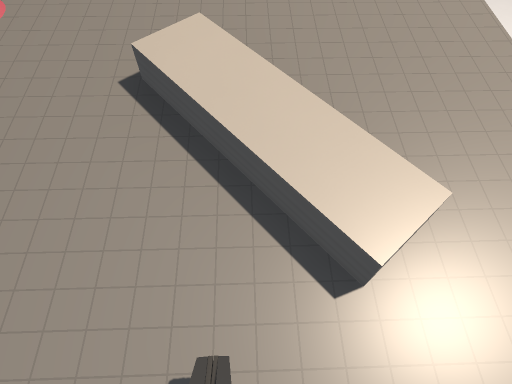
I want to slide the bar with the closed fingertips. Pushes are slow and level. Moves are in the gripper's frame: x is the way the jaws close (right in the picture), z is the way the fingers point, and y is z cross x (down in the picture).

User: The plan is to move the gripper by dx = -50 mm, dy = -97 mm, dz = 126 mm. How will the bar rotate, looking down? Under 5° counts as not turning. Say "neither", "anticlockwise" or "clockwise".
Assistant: neither

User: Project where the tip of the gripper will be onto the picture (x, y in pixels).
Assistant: (127, 32)
